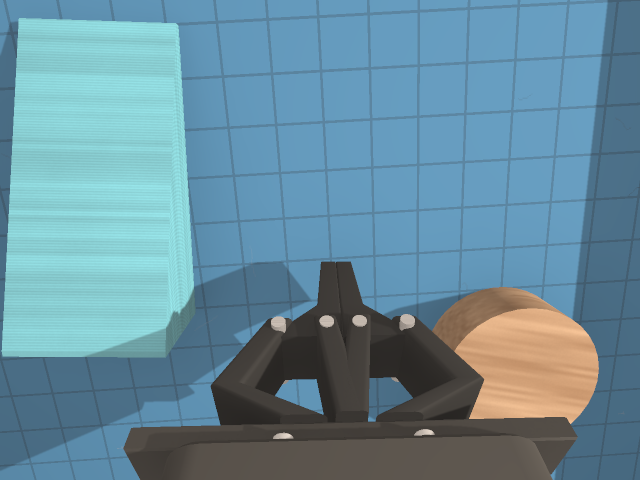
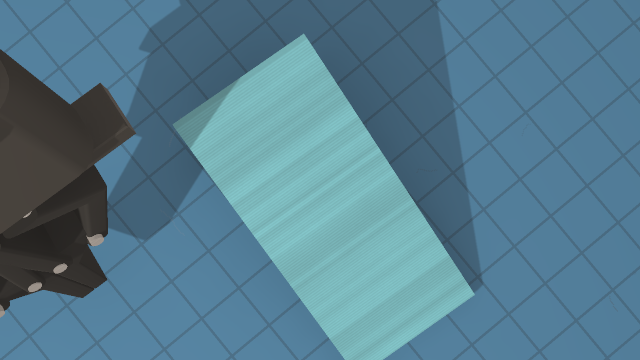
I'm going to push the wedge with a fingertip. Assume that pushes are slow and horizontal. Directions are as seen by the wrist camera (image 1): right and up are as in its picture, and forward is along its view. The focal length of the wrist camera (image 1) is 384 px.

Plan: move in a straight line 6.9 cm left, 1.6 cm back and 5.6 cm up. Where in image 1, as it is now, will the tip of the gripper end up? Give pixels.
(147, 132)

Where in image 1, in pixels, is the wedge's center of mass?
(107, 226)

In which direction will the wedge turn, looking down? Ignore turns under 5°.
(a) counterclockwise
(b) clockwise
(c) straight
a

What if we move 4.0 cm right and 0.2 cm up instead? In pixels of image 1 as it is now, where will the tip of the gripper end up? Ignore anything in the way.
(433, 277)

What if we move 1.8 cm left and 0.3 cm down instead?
(290, 289)

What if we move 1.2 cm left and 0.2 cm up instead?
(306, 277)
